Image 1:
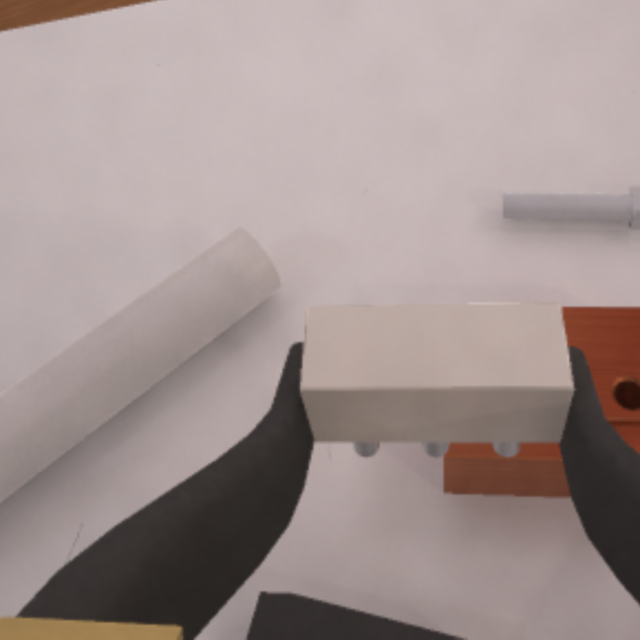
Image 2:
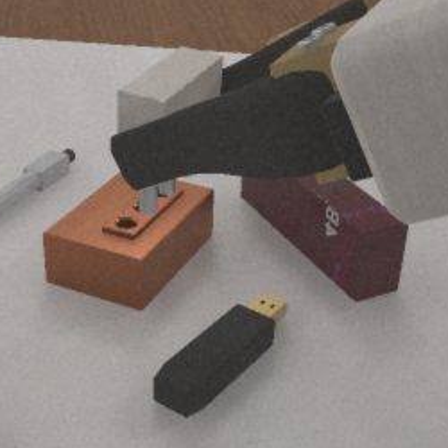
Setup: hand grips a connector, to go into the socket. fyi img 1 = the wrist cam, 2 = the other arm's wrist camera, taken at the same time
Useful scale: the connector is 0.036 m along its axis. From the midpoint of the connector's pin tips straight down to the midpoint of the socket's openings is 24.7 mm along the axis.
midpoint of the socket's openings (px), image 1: (571, 392)
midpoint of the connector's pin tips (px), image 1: (435, 443)
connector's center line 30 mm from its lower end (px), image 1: (433, 363)
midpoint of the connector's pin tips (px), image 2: (166, 191)
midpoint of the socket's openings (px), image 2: (144, 206)
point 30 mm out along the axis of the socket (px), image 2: (143, 122)
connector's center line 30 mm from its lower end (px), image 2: (172, 91)
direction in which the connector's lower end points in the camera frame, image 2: [-0.06, 0.84, 0.55]
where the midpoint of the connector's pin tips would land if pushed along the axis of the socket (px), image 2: (166, 264)
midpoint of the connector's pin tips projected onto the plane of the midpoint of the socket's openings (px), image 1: (436, 499)
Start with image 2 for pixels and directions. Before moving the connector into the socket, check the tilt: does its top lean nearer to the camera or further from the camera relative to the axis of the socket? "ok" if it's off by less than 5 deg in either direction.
ok
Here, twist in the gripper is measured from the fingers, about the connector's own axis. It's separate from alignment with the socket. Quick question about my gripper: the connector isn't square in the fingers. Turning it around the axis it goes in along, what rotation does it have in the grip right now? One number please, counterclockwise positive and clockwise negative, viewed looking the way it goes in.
2°
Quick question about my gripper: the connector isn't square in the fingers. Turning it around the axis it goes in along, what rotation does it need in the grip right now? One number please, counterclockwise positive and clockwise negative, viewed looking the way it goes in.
-2°
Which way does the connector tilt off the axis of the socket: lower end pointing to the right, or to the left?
left
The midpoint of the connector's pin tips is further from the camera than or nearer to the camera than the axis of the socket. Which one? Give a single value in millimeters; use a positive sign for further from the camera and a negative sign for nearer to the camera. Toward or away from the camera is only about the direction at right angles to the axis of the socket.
-35.7
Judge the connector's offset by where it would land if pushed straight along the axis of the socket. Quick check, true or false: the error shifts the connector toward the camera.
True
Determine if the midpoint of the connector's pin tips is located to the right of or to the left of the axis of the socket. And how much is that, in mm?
right, 6.9 mm
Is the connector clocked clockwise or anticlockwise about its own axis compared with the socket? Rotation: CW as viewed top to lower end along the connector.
anticlockwise
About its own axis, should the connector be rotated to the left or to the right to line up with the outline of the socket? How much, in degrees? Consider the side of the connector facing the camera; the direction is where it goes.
left, 2 deg
